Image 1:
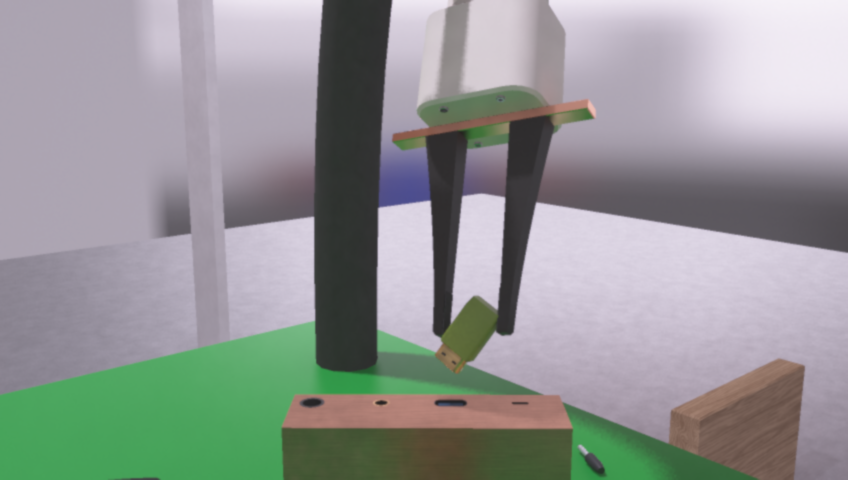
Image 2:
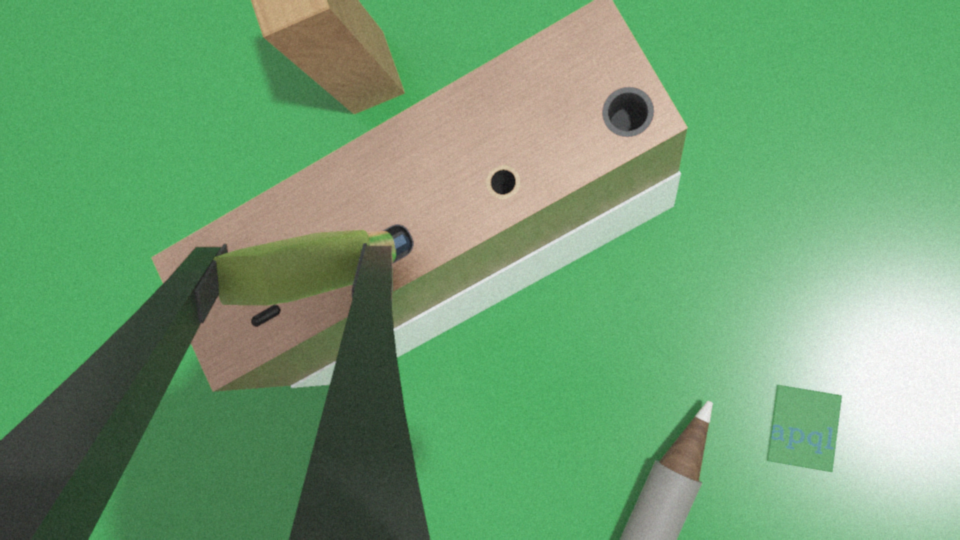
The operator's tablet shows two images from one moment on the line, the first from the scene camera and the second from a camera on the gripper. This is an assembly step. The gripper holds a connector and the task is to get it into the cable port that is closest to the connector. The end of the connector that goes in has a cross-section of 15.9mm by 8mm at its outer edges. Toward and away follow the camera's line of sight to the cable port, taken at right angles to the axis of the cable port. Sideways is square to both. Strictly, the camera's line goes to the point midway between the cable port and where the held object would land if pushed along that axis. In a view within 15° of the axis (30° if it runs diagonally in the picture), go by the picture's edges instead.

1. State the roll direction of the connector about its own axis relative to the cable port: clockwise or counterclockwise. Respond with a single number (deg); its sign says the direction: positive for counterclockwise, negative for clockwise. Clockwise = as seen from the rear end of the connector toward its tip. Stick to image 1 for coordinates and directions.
-27
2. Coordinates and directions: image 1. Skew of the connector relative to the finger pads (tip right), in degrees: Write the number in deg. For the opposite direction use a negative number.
-40
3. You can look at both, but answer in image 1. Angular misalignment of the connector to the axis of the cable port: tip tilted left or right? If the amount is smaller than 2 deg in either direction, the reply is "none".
left
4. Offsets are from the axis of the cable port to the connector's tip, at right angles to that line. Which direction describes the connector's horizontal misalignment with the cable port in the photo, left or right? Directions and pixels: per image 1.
Left
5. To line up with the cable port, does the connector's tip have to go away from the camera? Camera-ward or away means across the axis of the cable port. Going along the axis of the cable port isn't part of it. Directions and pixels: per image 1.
no
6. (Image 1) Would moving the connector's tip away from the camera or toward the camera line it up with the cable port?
toward
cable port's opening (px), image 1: [450, 403]
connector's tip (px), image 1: [446, 363]
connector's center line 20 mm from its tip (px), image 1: [469, 333]
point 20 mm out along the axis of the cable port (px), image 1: [450, 366]
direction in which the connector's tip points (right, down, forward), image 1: [-0.56, 0.81, 0.16]
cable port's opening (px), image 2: [382, 250]
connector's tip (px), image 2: [372, 248]
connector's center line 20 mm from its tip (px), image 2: [306, 264]
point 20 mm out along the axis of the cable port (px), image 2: [358, 240]
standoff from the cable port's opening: 19.9 mm
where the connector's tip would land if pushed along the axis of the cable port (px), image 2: [394, 257]
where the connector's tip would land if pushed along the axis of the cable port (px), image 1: [446, 400]
